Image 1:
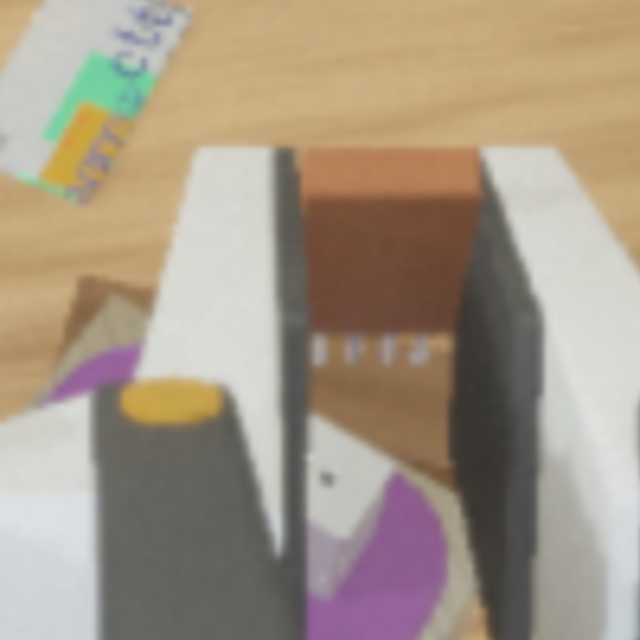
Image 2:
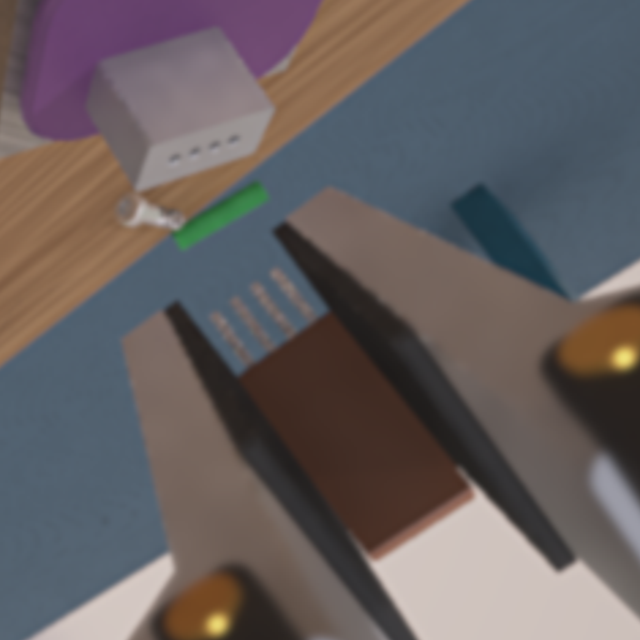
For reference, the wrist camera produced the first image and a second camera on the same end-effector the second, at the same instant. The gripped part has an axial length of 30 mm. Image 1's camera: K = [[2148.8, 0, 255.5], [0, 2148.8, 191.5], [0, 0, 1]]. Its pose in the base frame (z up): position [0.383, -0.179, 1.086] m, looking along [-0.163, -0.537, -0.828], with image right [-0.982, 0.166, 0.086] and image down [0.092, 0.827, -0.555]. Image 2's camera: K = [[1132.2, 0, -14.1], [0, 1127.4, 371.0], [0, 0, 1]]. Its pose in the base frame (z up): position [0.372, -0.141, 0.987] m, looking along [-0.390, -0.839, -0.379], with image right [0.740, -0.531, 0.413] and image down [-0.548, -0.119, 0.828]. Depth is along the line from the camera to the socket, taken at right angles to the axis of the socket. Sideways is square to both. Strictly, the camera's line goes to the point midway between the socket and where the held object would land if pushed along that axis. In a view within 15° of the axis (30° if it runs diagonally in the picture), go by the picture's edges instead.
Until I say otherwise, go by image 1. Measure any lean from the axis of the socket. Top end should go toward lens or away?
away
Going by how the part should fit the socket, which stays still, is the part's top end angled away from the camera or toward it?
The top end is angled 7.1 degrees toward the camera.
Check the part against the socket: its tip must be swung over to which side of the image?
Left
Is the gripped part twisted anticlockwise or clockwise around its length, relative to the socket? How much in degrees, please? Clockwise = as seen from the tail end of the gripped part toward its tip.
anticlockwise, 32.2 degrees
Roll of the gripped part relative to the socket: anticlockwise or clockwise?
anticlockwise
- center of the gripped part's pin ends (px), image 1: [369, 358]
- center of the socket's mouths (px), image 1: [287, 452]
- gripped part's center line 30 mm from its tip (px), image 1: [391, 169]
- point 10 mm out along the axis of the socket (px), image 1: [300, 394]
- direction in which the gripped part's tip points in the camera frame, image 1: [0.00, 0.46, 0.89]
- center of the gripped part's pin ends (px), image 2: [244, 293]
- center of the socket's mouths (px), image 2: [204, 150]
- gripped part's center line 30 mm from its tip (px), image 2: [423, 527]
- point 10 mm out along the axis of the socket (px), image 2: [250, 220]
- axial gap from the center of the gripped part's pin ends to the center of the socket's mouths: 17 mm
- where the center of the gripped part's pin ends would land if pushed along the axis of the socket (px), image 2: [168, 172]
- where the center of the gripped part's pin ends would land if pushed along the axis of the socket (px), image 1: [342, 459]
